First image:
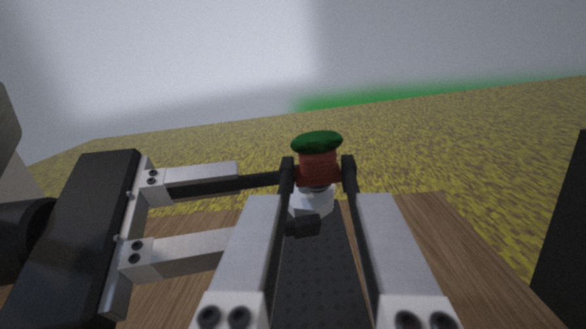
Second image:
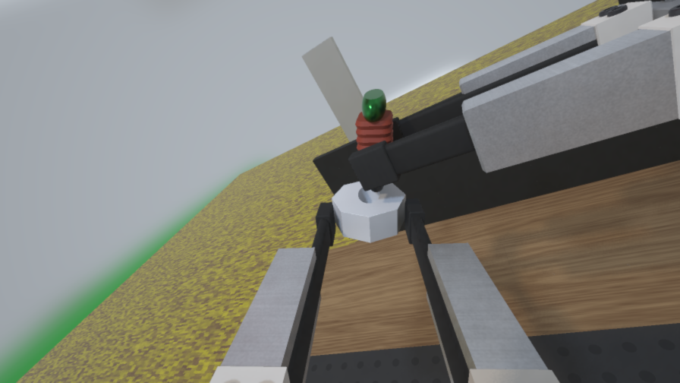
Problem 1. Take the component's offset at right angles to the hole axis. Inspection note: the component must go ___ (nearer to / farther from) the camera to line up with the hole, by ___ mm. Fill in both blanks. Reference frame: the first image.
Farther from, 3.8 mm

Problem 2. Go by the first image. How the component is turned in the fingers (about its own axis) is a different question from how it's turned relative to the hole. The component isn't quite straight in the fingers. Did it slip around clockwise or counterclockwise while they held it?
It slipped around counterclockwise, 7 degrees.

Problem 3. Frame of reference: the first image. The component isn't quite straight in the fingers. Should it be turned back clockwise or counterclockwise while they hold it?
It should be turned back clockwise, 7 degrees.

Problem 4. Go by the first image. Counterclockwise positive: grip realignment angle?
-7°

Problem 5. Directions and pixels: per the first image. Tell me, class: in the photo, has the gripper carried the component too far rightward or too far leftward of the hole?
It has carried it too far rightward.

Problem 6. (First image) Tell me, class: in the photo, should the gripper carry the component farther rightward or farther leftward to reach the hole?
It should carry it farther leftward.

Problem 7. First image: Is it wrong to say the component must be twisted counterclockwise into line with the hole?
No

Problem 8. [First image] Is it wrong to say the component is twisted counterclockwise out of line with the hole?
Yes
